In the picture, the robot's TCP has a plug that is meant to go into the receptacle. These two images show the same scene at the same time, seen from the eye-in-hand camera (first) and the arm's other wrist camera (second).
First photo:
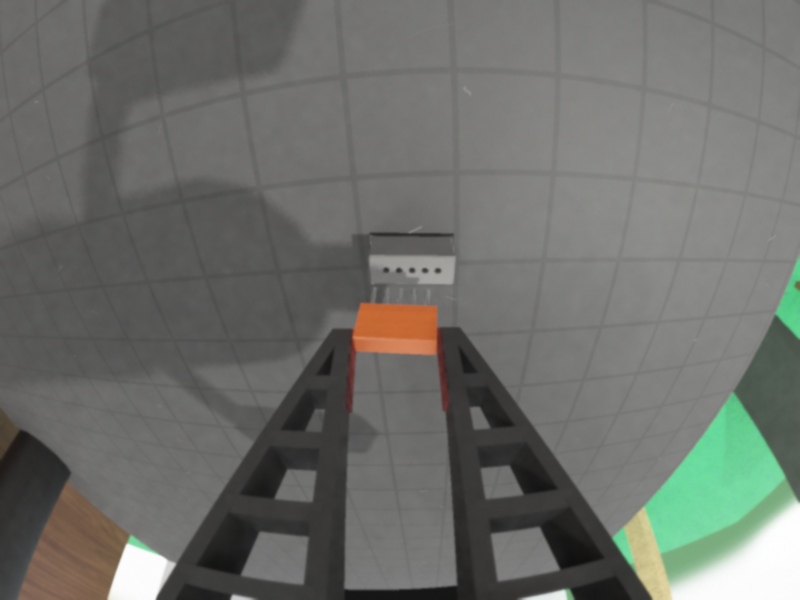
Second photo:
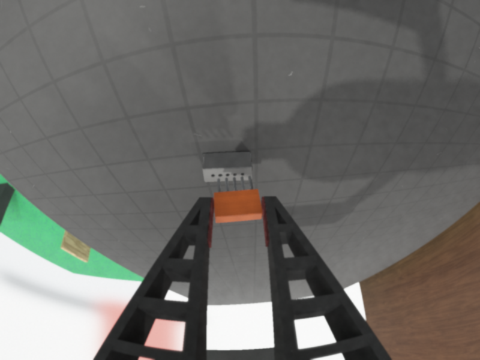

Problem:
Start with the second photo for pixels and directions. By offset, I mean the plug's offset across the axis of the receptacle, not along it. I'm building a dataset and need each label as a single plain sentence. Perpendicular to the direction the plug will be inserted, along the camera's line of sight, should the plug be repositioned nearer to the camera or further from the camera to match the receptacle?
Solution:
It should be repositioned further from the camera.
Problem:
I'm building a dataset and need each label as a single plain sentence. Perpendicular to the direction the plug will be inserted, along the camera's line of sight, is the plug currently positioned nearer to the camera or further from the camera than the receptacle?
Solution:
It is positioned nearer to the camera.
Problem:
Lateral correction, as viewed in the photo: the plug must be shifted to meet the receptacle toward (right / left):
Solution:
Left
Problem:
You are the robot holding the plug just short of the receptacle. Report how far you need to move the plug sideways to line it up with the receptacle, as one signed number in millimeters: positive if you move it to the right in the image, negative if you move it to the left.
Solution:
-2.9 mm
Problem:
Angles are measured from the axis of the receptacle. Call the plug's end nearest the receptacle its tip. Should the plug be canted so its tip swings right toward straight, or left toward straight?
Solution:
Right
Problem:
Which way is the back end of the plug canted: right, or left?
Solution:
It's canted right.
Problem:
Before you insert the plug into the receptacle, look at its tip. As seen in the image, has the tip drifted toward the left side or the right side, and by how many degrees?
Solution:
The left side, 3 degrees
